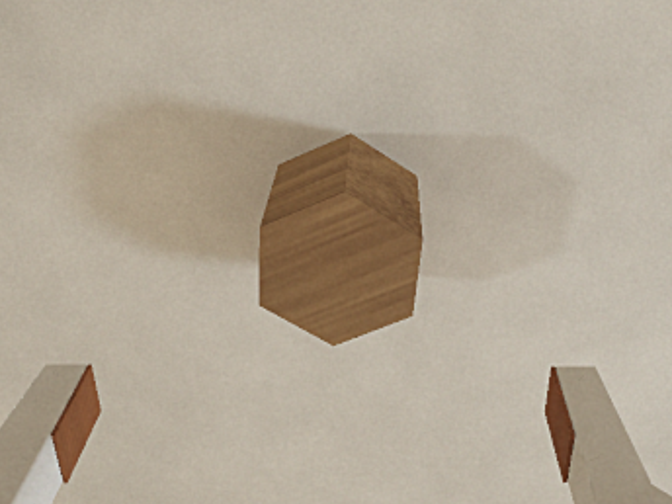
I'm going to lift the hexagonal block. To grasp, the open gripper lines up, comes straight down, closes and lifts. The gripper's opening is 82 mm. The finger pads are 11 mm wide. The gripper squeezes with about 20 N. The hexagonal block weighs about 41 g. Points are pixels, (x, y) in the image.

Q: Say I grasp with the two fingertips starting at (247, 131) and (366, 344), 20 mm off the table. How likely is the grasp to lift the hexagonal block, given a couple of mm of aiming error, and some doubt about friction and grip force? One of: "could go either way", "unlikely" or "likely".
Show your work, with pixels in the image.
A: Way in: clear.
The fingers overlap it by 21 mm from their tips.
Width at the pads: 43 mm
Once gripped, the pads press on it head-on.
Weight: about 41 g
Center of mass: (342, 236), 11 mm horizontally from the middle of where it's gripped
The pads can hold that.
Answer: likely
